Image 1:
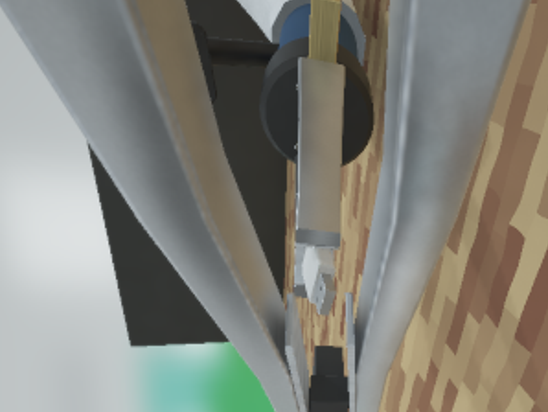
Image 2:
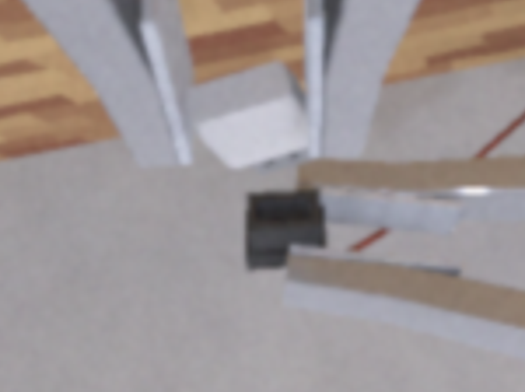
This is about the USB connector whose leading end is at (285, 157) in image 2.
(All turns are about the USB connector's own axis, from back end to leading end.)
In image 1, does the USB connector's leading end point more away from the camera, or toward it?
toward
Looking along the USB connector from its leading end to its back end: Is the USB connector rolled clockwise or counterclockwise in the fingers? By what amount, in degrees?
clockwise, 12°
